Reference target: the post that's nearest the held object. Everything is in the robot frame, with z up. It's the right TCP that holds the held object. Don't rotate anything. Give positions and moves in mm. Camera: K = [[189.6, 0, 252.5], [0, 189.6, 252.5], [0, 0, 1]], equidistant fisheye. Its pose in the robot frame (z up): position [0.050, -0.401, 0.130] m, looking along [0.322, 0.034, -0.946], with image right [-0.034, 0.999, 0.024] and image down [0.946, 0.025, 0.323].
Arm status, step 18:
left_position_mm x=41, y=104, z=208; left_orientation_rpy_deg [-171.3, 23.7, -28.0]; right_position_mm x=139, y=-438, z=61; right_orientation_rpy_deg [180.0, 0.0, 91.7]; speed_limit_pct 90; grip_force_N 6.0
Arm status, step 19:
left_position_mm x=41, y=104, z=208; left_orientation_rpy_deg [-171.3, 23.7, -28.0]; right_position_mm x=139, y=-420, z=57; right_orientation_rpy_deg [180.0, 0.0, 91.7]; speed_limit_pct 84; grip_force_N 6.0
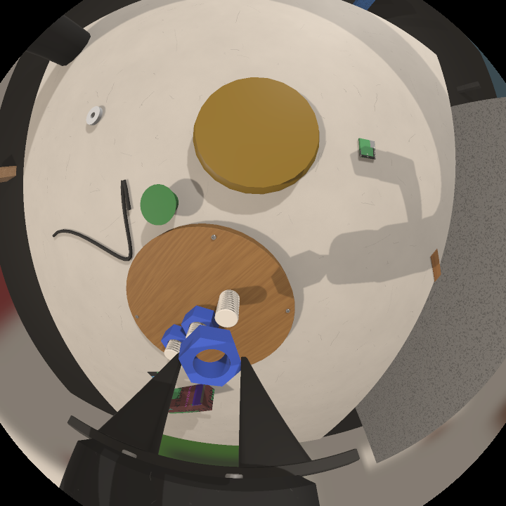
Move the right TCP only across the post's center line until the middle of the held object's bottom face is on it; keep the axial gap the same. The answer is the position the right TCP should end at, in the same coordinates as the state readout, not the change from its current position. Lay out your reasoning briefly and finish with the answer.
Now at x=139, y=-420, z=57
Move by x=7, y=7, z=0
x: 139 + 7 = 146
y: -420 + 7 = -413
z: 57 + 0 = 57
Final answer: x=146, y=-413, z=57
